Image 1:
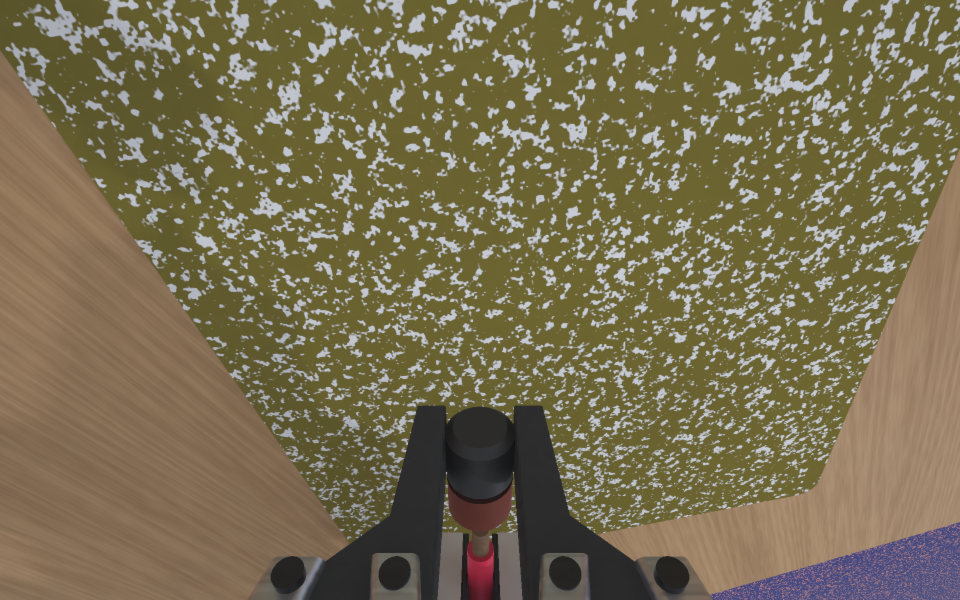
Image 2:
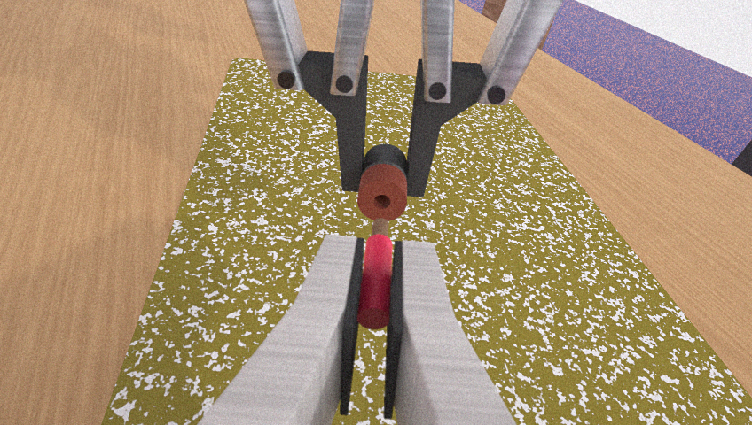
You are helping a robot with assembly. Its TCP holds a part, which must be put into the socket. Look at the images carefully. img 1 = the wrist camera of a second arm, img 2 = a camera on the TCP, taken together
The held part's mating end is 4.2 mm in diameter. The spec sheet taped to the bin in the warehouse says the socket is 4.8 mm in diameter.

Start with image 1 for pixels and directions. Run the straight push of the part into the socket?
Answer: Yes. It's lined up and straight, so guide it straight in.
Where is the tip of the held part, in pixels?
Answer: (480, 528)
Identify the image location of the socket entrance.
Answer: (480, 501)
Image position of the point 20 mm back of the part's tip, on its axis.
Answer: (480, 574)
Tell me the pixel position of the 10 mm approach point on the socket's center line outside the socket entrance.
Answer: (480, 528)
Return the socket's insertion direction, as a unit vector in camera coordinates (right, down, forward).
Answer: [0.00, -0.84, -0.54]
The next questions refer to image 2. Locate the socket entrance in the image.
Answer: (382, 201)
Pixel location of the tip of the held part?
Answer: (380, 224)
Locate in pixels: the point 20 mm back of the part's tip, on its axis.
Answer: (376, 277)
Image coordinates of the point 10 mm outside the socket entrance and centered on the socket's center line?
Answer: (380, 223)
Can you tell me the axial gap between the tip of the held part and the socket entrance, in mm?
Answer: 10.3
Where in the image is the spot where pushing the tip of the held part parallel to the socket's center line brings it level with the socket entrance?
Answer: (382, 202)
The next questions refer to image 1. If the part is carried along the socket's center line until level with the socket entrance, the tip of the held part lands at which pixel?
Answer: (480, 501)
